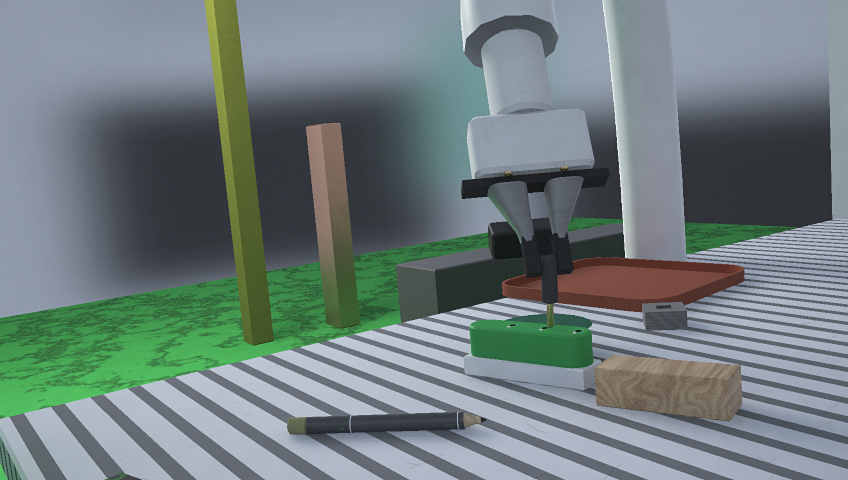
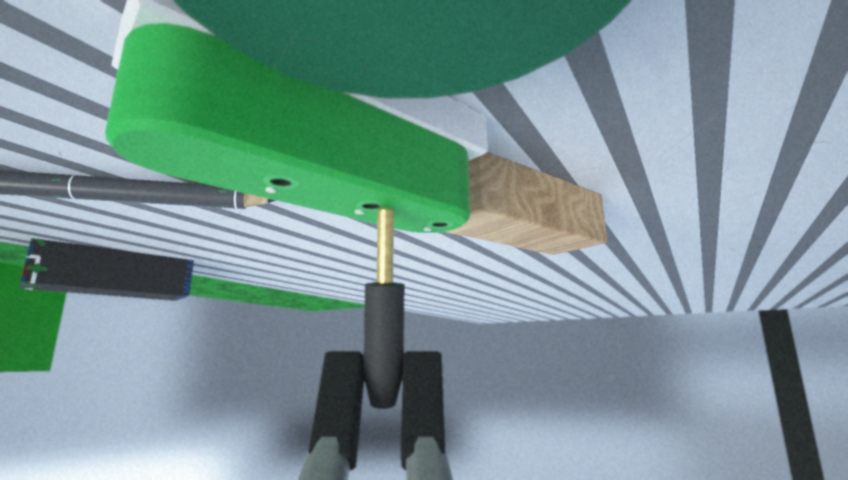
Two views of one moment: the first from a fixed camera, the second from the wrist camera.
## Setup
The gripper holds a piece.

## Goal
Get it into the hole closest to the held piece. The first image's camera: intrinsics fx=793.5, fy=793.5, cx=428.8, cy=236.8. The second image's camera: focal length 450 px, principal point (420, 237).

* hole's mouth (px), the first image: (544, 328)
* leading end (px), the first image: (550, 326)
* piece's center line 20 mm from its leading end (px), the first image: (549, 297)
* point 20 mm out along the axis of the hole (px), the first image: (542, 295)
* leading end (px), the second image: (385, 207)
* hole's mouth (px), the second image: (370, 206)
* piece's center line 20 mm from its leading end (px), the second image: (384, 292)
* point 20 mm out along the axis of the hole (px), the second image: (368, 290)
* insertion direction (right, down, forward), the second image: [0.00, -0.96, 0.27]
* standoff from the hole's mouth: 0.5 mm
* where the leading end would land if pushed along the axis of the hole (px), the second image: (385, 205)
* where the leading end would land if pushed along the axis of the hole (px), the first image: (550, 327)
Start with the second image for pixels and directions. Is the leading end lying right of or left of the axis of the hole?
right
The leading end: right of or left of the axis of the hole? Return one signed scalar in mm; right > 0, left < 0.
3.5
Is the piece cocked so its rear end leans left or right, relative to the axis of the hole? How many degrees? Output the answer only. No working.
1 degree right
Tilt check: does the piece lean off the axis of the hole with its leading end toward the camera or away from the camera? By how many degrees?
17 degrees toward
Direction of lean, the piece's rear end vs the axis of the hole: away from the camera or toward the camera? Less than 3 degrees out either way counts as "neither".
away
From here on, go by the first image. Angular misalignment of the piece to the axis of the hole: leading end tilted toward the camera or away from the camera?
away
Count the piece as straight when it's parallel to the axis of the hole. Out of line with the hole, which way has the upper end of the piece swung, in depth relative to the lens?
Toward the lens
